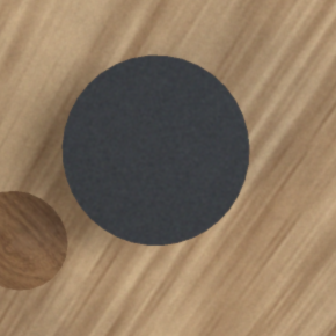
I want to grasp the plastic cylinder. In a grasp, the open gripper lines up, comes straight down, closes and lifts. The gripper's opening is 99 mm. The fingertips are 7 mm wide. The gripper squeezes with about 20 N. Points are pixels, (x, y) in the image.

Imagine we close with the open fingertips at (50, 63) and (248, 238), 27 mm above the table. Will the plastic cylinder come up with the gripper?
Yes
